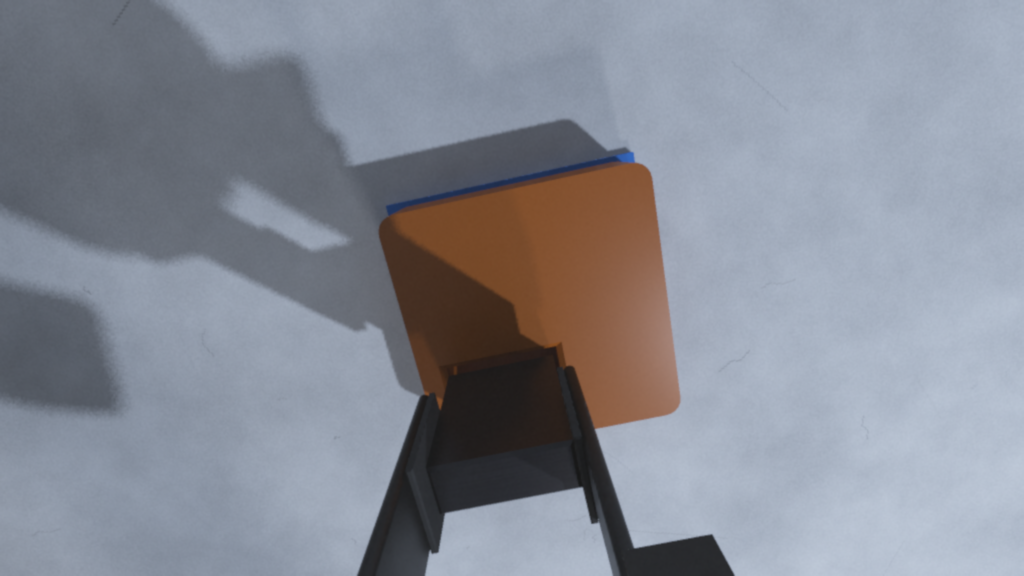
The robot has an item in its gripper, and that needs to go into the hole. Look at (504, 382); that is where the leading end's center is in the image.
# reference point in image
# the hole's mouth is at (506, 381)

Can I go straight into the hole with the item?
Yes. It's lined up and straight, so push it straight in.

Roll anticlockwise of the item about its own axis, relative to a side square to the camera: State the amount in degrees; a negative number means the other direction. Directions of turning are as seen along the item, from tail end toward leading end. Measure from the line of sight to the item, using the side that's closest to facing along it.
12
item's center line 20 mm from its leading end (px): (504, 413)
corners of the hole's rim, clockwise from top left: (445, 370), (556, 348), (565, 391), (457, 413)
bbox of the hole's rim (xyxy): [445, 348, 565, 413]
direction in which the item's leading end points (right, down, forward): [-0.02, -0.27, 0.96]
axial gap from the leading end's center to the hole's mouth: 1.4 mm
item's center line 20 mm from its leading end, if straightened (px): (504, 413)
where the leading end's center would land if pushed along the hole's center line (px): (504, 380)
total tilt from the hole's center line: 0°
